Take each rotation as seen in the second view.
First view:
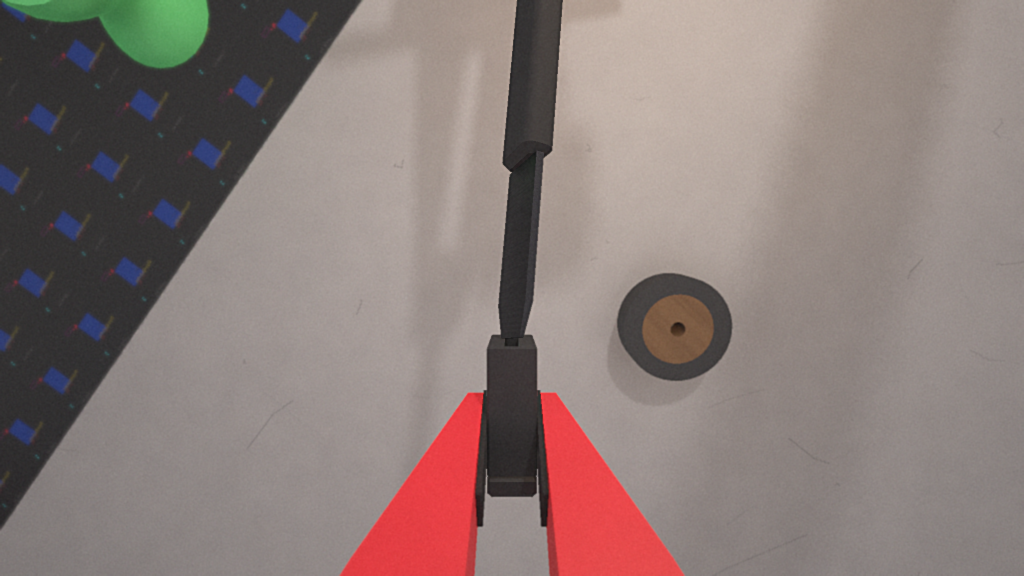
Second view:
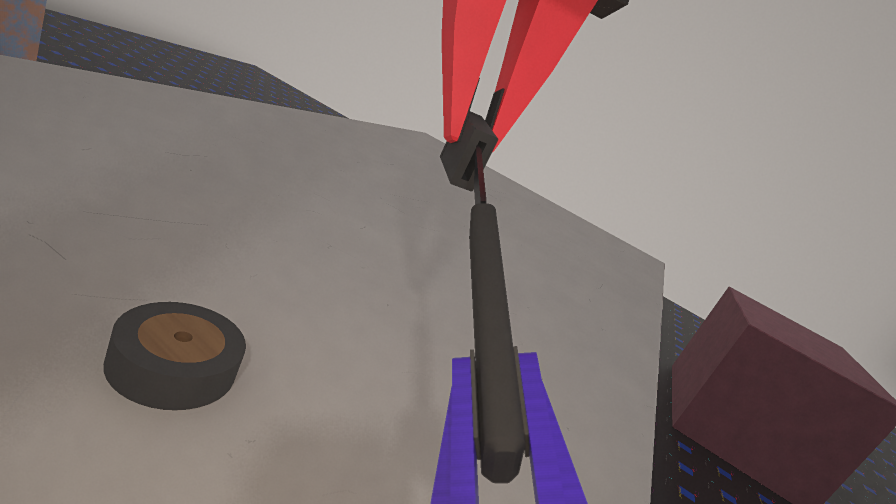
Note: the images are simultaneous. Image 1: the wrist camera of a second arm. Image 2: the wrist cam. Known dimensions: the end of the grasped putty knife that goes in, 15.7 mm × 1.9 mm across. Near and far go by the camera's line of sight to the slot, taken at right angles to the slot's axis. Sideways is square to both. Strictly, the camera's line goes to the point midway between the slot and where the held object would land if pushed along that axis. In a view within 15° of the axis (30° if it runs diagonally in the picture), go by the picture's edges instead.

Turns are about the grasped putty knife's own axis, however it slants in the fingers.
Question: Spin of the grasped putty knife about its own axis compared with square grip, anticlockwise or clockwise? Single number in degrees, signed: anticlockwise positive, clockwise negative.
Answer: -8
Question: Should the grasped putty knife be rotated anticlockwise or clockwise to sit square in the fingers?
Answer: anticlockwise
